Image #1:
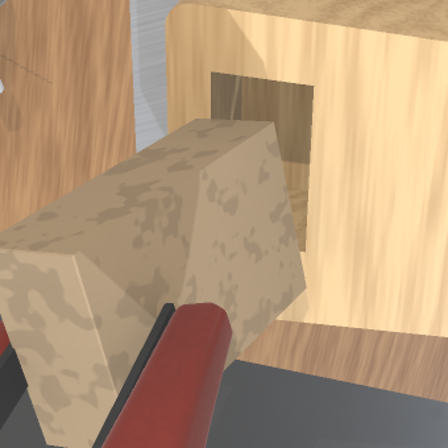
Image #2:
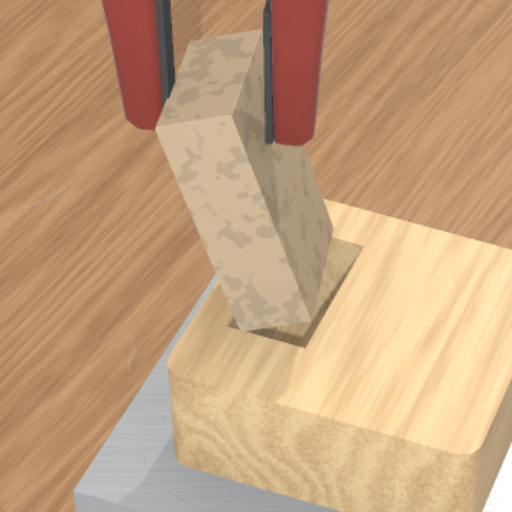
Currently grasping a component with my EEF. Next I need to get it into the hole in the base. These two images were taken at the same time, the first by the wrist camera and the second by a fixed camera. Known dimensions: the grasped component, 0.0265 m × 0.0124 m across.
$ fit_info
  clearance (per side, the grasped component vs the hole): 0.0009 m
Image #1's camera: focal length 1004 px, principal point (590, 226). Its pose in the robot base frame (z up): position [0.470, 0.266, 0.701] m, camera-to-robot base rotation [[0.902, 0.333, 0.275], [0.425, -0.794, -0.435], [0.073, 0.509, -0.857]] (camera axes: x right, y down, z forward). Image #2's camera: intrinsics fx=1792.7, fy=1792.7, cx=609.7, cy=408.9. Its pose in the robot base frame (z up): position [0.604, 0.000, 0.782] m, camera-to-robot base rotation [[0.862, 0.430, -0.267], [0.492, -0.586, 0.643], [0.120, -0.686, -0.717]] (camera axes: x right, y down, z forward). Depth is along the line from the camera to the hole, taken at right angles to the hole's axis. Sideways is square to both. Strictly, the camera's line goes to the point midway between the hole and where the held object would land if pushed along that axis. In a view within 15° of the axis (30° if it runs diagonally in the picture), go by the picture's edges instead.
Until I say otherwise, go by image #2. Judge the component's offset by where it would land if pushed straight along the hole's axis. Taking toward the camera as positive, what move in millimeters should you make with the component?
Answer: -4 mm
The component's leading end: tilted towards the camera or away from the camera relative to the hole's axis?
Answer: Towards
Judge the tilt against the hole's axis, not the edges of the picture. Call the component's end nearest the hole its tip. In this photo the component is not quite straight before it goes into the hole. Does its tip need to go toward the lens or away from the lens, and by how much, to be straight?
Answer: Away from the lens, 8°
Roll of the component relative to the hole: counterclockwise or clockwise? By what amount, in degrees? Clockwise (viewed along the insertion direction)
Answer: Counterclockwise, 14°
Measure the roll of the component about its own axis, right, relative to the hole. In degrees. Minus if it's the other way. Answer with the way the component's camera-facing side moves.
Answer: 14
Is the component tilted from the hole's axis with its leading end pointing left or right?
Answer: Right
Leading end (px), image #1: (253, 205)
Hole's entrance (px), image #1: (260, 166)
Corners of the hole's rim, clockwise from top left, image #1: (210, 71), (313, 85), (305, 252), (211, 241)
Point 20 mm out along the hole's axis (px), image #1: (228, 236)
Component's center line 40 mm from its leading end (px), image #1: (61, 354)
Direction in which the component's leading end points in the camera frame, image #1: [0.25, -0.44, 0.87]
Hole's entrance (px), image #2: (297, 285)
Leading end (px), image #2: (288, 279)
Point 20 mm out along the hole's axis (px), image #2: (296, 197)
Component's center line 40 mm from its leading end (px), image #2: (210, 79)
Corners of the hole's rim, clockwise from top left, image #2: (290, 225), (363, 246), (305, 348), (227, 326)
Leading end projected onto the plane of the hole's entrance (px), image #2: (289, 299)
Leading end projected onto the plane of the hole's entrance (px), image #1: (260, 189)
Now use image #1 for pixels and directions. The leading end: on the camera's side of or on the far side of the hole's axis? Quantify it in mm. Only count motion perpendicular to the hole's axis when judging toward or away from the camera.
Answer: Far side, 4 mm
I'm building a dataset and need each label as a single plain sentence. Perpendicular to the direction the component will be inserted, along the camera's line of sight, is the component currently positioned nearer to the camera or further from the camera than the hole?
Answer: It is positioned further from the camera.
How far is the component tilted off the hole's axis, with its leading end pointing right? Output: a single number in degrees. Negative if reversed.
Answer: 18
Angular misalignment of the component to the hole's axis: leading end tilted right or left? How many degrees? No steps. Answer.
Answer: Right, 18°
